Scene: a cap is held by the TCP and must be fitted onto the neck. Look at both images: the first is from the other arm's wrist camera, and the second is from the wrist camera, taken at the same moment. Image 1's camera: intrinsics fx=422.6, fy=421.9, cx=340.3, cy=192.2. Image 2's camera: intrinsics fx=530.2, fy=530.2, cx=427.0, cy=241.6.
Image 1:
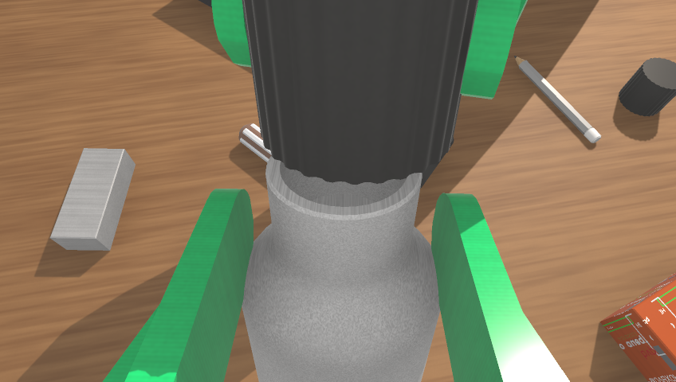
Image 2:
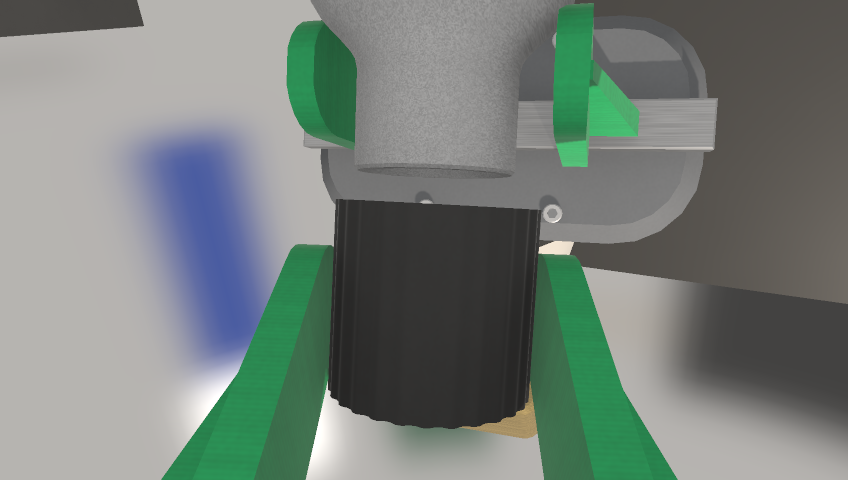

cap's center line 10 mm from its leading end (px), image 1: (357, 70)
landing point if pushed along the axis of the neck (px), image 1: (355, 151)
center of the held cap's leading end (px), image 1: (356, 126)
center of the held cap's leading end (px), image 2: (438, 204)
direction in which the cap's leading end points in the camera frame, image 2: [0.05, -1.00, -0.07]
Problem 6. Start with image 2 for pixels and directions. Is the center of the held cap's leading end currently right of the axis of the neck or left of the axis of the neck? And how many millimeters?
0.9 mm right
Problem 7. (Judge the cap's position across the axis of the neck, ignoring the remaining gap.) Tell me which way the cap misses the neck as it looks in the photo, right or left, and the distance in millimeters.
Right, 0.9 millimeters
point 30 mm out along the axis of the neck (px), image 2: (427, 350)
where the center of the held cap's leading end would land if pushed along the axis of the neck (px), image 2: (439, 172)
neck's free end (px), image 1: (343, 164)
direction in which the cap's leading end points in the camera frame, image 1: [0.00, 0.78, 0.63]
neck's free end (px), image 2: (434, 173)
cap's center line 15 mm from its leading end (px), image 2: (433, 297)
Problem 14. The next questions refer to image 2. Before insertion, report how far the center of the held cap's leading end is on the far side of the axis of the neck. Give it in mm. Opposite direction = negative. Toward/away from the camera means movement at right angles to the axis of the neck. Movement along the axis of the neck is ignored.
-4.5
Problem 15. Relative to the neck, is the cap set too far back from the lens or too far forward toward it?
Too far forward toward the lens, 4.5 mm.
